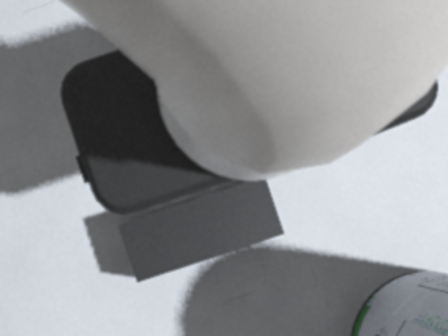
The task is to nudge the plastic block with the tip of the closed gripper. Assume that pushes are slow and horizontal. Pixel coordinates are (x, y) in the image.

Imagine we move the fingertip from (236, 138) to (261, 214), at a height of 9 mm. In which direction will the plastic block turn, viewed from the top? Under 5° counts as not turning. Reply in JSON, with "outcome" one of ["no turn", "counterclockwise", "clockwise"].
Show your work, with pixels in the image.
In the image, it goes mostly down.
The center of mass is at (199, 229).
The push's line passes right of the center of mass.
Pushing down, right of the center of mass, turns it clockwise.
Answer: {"outcome": "clockwise"}
